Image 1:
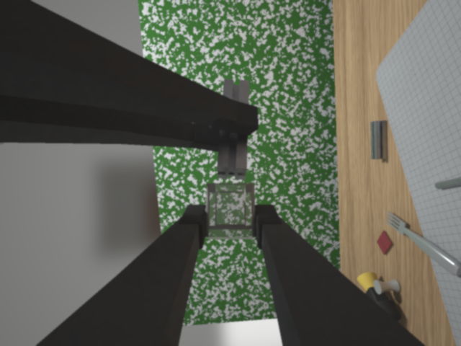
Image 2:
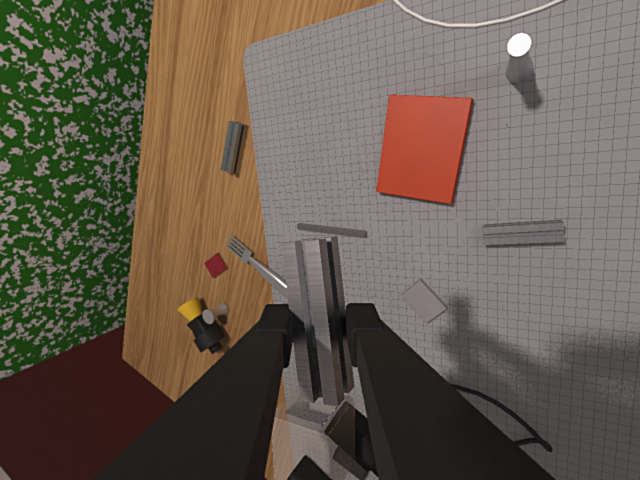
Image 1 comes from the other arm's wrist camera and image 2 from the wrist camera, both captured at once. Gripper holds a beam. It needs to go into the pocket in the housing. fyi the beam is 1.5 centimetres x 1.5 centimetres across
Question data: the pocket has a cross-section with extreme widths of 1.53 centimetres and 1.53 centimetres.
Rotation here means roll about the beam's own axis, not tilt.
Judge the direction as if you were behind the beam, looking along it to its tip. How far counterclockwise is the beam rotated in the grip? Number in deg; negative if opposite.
-28
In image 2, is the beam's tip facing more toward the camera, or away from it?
Away
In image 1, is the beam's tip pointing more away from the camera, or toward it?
Toward
